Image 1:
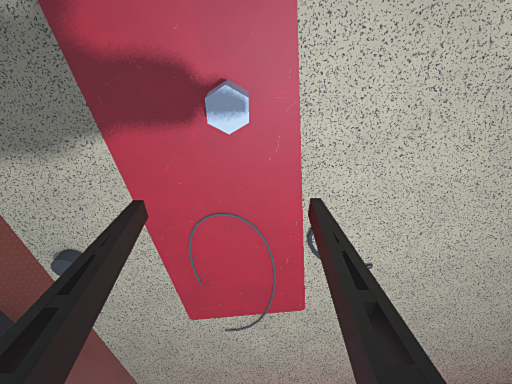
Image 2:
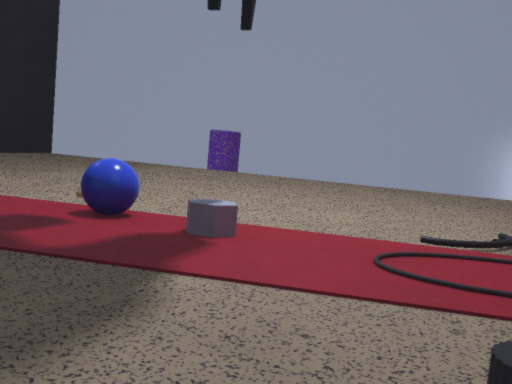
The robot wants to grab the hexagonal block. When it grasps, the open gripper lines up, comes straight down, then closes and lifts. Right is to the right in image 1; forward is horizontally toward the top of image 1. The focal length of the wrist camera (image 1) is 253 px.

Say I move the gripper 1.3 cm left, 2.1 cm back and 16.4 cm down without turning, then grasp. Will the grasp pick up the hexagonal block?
No

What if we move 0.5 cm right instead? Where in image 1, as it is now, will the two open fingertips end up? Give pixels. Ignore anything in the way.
[157, 208] and [319, 206]

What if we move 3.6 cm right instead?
[234, 207] and [395, 205]
